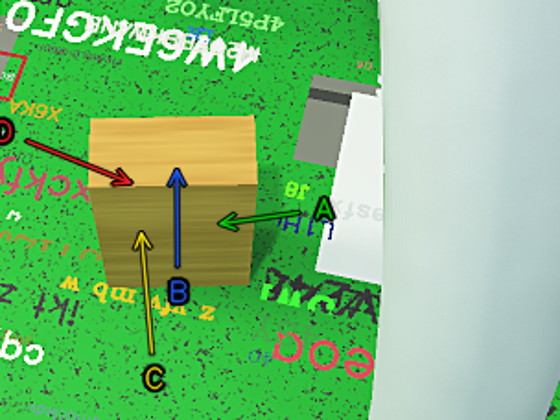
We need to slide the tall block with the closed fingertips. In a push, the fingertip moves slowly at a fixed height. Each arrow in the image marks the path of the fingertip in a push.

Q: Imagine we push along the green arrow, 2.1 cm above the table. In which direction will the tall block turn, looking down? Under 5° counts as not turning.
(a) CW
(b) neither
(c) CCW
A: b
